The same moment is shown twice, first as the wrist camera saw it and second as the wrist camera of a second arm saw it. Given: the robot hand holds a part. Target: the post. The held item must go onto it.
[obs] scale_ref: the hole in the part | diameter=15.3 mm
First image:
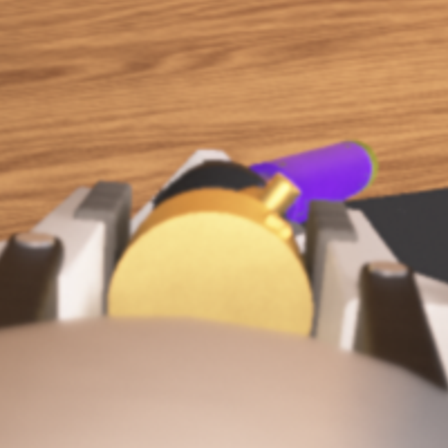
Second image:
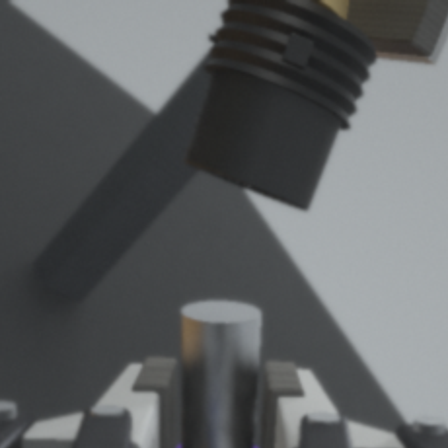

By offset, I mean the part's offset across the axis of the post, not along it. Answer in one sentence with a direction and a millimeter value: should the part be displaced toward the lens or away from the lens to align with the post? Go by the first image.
It should be displaced 8.0 mm away from the lens.
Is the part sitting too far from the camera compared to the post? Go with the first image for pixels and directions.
No
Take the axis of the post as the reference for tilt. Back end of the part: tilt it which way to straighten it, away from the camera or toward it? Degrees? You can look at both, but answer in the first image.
Away from the camera, 16°
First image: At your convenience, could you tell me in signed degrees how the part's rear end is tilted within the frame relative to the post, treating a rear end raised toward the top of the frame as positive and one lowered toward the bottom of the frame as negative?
-13°
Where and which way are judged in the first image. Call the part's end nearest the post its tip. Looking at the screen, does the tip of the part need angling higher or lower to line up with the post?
Lower
